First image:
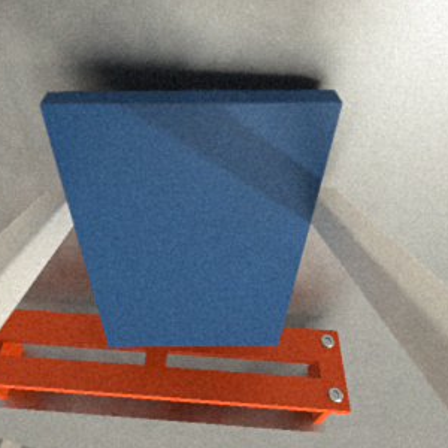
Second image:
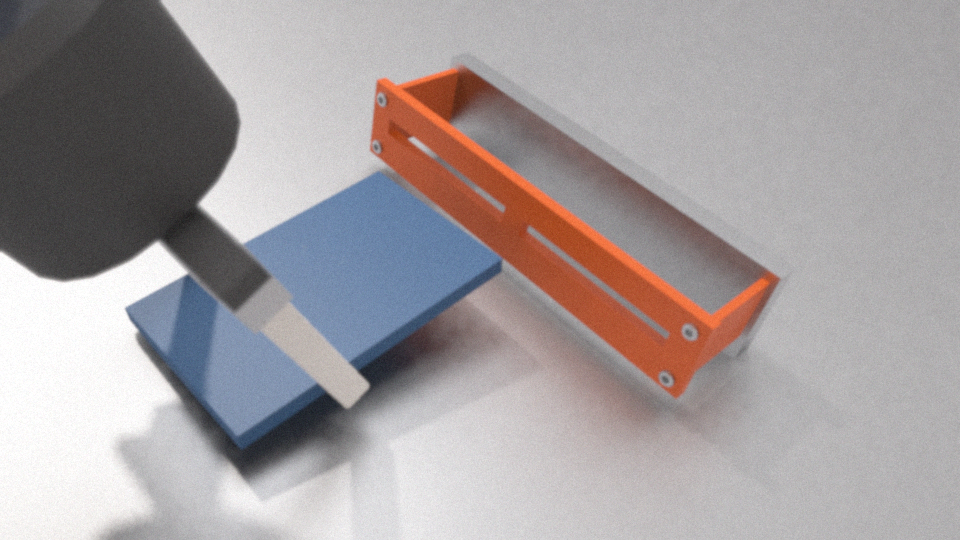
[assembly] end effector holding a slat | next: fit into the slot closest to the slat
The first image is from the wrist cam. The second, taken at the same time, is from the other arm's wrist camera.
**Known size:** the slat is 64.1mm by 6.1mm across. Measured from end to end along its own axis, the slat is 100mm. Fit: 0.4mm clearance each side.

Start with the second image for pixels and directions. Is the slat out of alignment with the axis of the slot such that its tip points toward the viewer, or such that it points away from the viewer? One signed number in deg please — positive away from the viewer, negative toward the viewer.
-6

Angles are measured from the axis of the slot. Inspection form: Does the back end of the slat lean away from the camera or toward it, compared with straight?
The back end leans 6° away from the camera.

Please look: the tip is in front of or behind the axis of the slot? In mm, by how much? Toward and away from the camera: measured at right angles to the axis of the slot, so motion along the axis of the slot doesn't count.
13.5 mm in front

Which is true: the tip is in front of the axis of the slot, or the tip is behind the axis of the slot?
in front

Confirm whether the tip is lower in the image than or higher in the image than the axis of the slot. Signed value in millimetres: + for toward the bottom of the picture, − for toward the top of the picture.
15.9

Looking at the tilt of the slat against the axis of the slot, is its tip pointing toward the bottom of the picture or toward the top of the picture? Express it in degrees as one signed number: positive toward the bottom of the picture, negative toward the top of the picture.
-6

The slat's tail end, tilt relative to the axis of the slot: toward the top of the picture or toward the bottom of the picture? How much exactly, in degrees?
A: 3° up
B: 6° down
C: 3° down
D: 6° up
B

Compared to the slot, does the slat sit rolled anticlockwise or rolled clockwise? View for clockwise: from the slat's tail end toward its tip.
anticlockwise

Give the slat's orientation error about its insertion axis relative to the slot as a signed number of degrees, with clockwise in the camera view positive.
-5°

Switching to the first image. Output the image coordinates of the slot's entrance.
(242, 363)

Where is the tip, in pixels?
(193, 339)

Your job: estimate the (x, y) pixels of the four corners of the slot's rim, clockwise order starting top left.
(166, 350), (318, 361), (321, 378), (164, 366)

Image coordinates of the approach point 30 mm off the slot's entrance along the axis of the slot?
(250, 336)

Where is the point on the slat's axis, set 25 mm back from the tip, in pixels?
(192, 300)

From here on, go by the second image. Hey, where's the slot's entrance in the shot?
(443, 168)

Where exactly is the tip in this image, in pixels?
(437, 218)

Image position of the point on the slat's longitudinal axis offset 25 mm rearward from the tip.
(381, 252)

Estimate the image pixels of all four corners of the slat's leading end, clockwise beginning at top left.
(378, 170), (502, 258), (502, 271), (380, 183)

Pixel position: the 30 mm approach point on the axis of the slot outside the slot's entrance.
(380, 193)

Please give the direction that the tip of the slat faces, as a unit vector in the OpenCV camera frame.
[0.72, -0.48, 0.50]

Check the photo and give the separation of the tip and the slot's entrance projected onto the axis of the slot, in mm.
21.2

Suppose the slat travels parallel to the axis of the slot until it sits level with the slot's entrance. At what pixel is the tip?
(480, 199)

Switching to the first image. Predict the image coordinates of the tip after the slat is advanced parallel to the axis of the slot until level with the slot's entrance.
(193, 358)
